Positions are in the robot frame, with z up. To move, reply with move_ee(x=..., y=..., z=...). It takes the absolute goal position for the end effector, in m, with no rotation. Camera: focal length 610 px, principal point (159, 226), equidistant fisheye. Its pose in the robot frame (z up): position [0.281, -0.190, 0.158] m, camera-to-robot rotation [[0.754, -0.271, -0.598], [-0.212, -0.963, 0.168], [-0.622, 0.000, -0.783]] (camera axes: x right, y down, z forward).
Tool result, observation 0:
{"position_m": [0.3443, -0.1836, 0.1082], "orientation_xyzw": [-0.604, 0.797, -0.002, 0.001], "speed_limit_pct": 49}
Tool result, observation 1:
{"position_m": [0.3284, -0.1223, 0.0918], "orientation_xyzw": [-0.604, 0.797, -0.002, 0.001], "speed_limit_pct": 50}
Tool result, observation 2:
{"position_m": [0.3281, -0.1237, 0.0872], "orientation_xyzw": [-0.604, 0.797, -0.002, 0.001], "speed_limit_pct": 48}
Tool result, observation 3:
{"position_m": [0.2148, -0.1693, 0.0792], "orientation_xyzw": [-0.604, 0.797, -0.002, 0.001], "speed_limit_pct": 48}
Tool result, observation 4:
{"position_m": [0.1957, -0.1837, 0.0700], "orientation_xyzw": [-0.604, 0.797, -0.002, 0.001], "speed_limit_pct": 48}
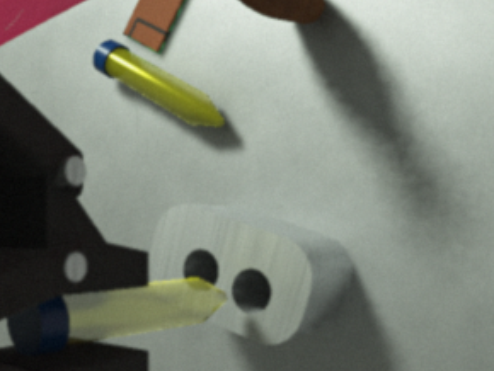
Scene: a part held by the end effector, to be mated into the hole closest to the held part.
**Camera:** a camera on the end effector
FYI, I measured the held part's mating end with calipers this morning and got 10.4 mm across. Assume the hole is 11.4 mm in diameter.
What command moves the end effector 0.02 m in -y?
move_ee(x=0.1957, y=-0.2037, z=0.0700)
